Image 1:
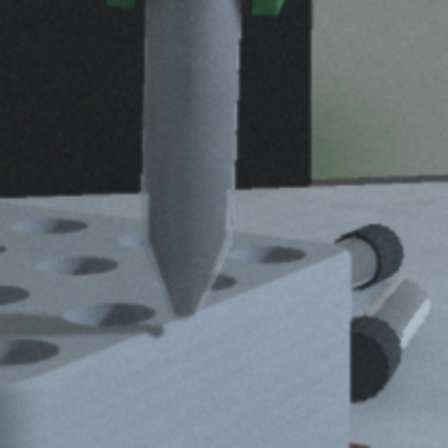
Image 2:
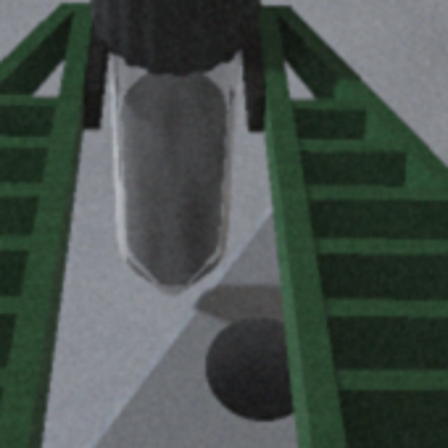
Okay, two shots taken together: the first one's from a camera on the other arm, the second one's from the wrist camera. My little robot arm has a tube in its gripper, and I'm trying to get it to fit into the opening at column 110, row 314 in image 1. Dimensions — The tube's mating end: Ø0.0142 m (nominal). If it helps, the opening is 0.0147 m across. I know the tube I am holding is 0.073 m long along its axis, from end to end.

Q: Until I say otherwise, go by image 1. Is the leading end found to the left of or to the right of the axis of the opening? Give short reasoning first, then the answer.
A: Leading end at (184, 319), opening at (110, 314)
Gap along the axis ≈ 1.8 mm
Pushed straight in, it lands at (184, 329)
Its miss has a component of 74.2 px to the right
Scale that way ≈ 6.35 px/mm
Offset = 74.2 / 6.35 = 11.7 mm
So: right
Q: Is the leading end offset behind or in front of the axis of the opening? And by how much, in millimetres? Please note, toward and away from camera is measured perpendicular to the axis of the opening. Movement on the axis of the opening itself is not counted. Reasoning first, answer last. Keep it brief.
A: Image 1: leading end at (184, 319), opening at (110, 314)
Image 2: leading end at (172, 285), opening at (261, 368)
Let g be the gap along the axis, d the offset away from image 1's camera, and s the offset to the right in image 1
s ≈ 11.7 mm
In image 1 it looks -1.2 mm out along the axis: 0.97 g + 0.26 d - 0.01 s = -1.2
In image 2 it looks 8.1 mm out along the axis: 0.44 g - 0.87 d - 0.2 s = 8.1
Solving: g = 1.8 mm, d = -11.1 mm
So: 11.1 mm in front
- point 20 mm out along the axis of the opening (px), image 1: (107, 195)
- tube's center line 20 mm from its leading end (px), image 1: (188, 197)
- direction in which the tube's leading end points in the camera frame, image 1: [-0.08, 0.98, 0.20]
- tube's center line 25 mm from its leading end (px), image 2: (173, 183)
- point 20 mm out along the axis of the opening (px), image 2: (275, 293)
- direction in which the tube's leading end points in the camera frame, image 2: [-0.03, 0.65, 0.76]
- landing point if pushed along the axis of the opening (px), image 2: (171, 291)
